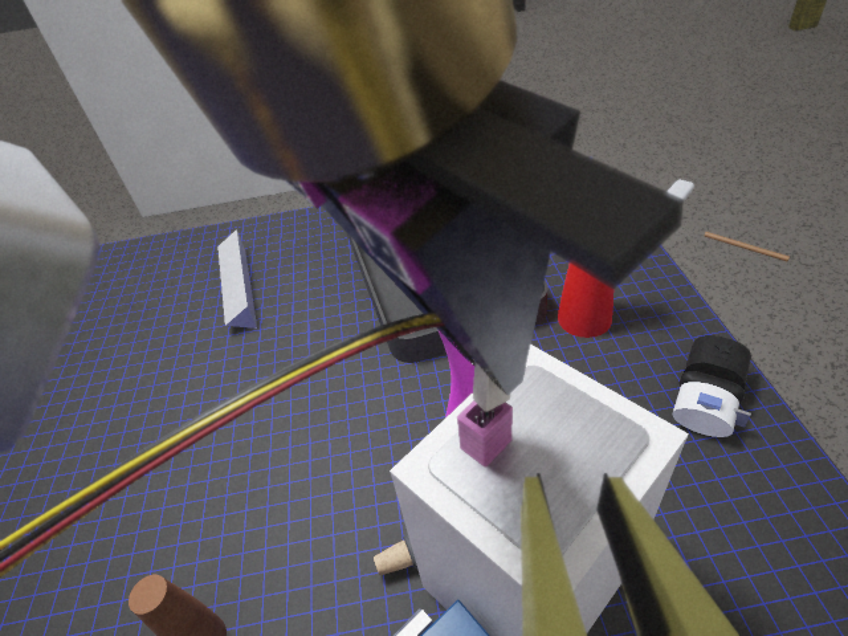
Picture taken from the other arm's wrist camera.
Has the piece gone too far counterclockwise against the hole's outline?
No

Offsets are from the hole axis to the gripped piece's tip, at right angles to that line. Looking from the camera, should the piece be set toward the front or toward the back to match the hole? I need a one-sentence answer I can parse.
It should be set toward the front.

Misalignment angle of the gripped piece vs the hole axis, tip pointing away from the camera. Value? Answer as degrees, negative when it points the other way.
-6

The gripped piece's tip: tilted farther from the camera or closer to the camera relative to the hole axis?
closer

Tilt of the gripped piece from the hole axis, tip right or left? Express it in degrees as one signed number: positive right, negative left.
-5
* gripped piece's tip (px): (491, 399)
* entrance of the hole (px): (484, 411)

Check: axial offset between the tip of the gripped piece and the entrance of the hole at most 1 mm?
no
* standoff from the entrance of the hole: 0.0037 m
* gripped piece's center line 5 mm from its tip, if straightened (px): (491, 390)
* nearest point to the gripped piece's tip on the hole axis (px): (484, 405)
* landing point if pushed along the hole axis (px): (491, 405)
